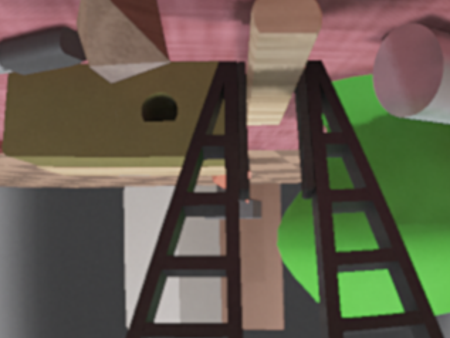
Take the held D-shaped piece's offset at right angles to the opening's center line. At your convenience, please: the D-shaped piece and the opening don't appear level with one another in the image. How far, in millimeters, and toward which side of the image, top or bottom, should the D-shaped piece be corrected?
Toward the top, 0.8 mm

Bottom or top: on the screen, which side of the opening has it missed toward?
bottom

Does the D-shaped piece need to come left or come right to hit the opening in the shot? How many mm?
Left, 33.5 mm

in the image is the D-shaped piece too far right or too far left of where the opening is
too far right
